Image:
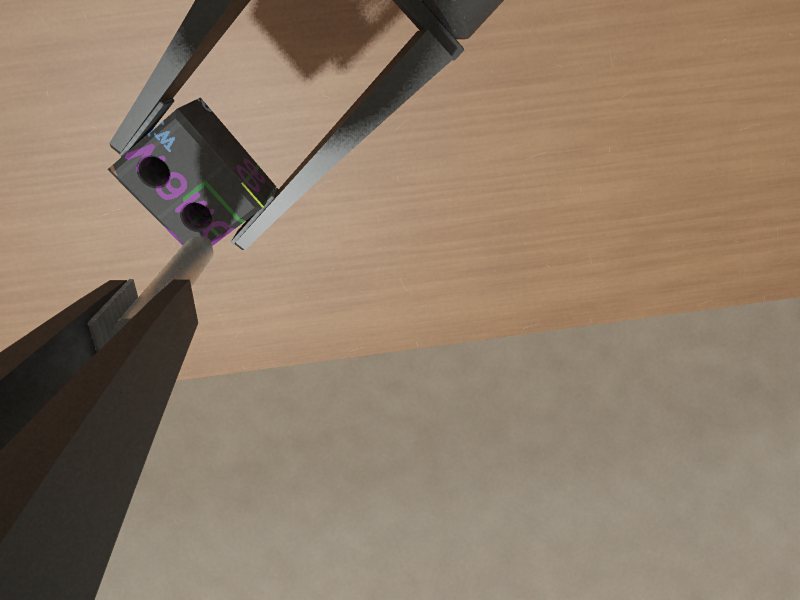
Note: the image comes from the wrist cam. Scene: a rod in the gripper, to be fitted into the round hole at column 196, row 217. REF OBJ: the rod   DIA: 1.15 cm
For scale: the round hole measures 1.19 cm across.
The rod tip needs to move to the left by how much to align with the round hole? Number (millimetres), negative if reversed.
3
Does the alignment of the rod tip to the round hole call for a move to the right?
no
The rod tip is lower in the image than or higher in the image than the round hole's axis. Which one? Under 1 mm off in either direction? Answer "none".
lower
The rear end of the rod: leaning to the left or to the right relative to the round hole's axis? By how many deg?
0°
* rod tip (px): [203, 243]
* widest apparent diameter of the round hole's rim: 31 px
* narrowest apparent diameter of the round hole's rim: 26 px
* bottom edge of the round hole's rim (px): [199, 230]
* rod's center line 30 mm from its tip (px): [179, 275]
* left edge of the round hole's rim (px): [181, 217]
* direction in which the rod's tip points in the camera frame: [-0.02, -0.47, 0.88]
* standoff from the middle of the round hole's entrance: 5 mm
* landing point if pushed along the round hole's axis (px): [207, 239]
